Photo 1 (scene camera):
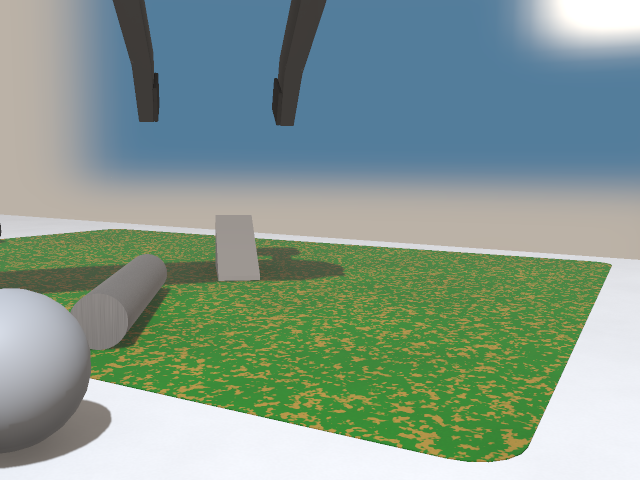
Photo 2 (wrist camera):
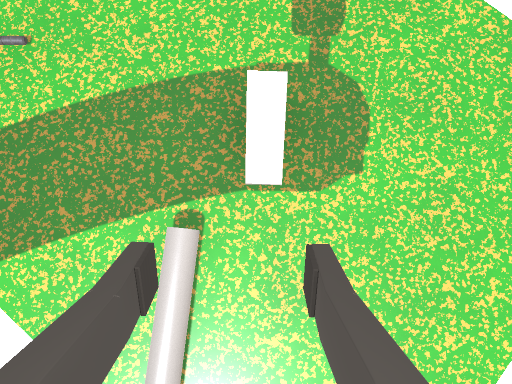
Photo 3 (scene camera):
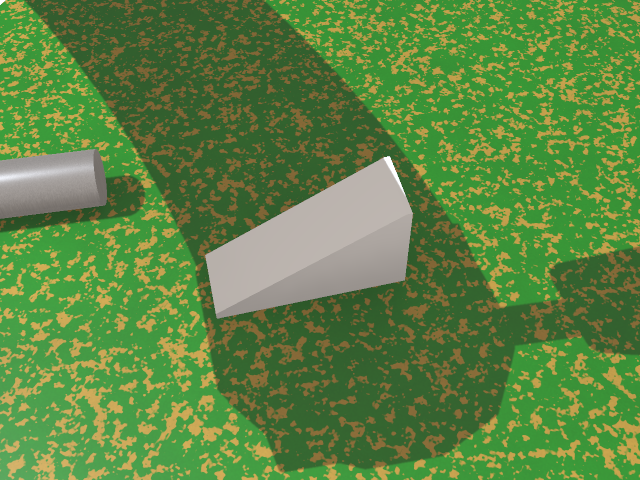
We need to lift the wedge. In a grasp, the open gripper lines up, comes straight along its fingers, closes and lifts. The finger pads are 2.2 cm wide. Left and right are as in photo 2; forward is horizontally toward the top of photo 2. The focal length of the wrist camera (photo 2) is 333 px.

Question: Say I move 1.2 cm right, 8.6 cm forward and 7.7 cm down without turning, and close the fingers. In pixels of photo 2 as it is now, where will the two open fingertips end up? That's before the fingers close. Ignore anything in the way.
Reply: [213, 130] and [303, 131]

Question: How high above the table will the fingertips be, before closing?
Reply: 2.4 cm

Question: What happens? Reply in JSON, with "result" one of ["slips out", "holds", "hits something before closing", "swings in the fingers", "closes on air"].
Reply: {"result": "closes on air"}

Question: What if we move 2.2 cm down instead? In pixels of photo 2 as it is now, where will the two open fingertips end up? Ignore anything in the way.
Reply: [169, 262] and [297, 263]

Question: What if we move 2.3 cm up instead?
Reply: [138, 268] and [313, 270]

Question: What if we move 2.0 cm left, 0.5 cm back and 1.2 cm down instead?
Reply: [119, 274] and [256, 275]

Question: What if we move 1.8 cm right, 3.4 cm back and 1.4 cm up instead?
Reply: [191, 362] and [362, 364]
